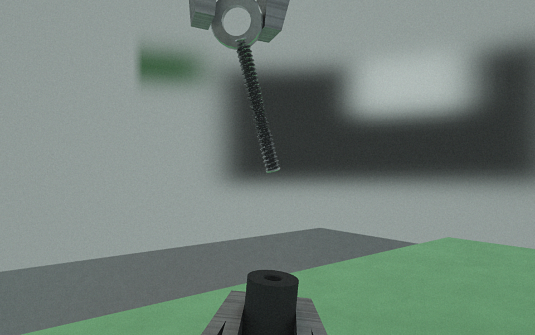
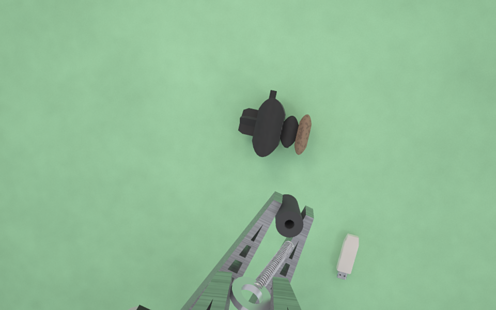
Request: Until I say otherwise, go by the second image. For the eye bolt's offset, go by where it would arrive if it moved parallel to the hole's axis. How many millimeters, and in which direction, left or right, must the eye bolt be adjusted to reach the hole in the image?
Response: 1.6 mm, right
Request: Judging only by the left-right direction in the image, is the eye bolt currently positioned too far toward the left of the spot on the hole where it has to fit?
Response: Yes
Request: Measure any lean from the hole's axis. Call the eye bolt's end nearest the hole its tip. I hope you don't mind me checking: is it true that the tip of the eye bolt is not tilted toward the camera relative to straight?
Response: Yes
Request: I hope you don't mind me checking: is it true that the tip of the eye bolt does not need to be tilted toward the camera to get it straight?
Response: No
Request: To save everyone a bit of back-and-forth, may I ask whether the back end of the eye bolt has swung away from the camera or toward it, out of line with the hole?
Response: Toward
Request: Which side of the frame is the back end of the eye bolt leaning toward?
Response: Left
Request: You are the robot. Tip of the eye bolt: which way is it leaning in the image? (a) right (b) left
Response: a
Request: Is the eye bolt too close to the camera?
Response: Yes.
